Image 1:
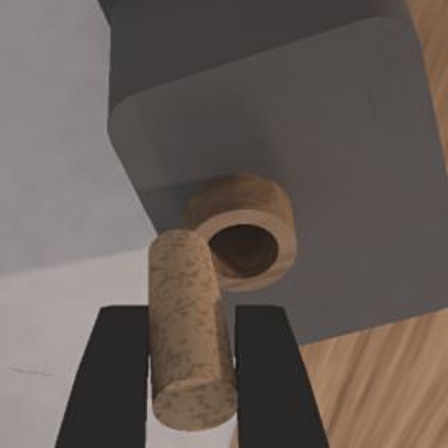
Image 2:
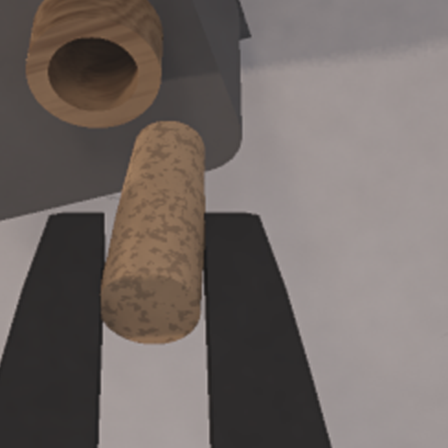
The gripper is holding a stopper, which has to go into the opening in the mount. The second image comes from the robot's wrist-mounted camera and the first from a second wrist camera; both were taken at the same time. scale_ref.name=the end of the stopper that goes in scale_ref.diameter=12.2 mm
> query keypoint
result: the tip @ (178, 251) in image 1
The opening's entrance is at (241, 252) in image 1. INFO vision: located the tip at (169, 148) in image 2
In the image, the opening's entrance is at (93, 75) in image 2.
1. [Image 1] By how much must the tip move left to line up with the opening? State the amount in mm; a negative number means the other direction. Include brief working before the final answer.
Tip at (178, 251), opening at (241, 252)
Gap along the axis ≈ 7.4 mm
Pushed straight in, it lands at (177, 222)
Its miss has a component of 62.2 px left
Scale that way ≈ 5.79 px/mm
Offset = 62.2 / 5.79 = 10.7 mm
Answer: -10.7
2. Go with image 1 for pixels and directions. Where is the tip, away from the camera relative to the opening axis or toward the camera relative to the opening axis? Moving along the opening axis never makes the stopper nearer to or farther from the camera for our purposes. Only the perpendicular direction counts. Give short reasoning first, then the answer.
Image 1: tip at (178, 251), opening at (241, 252)
Image 2: tip at (169, 148), opening at (93, 75)
Let g be the gap along the axis, d the offset away from image 1's camera, and s the offset to the right in image 1
s ≈ -10.7 mm
In image 1 it looks -1.1 mm out along the axis: 0.68 g + 0.73 d + 0.03 s = -1.1
In image 2 it looks 9.0 mm out along the axis: 0.61 g - 0.78 d + 0.15 s = 9.0
Solving: g = 7.3 mm, d = -7.9 mm
Answer: toward
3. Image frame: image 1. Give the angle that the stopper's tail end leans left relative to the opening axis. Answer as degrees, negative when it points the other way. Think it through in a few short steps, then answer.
Tip at (178, 251)
30 mm back along its center line: (195, 394)
If it were straight, that would be at (183, 391)
The difference has a component of 11.3 px right
At about 6.82 px/mm, that's 11.3 / 6.82 = 1.7 mm
Its tail end leans asin(1.7 / 30) = 3° that way, so its tip points left
Answer: -3
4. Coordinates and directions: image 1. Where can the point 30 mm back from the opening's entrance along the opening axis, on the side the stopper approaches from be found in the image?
(254, 382)
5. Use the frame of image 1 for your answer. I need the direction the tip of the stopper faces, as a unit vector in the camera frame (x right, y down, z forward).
[-0.09, -0.77, 0.63]
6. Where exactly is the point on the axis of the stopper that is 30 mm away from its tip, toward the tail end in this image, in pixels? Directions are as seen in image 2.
(150, 298)
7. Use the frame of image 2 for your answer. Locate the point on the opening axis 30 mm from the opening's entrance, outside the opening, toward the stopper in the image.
(77, 220)
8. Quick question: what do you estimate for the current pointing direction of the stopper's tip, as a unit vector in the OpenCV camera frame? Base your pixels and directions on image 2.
[0.09, -0.71, 0.70]
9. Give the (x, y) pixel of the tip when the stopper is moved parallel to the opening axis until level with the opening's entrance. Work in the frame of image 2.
(170, 116)
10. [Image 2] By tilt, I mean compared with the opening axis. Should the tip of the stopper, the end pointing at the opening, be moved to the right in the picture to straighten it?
No
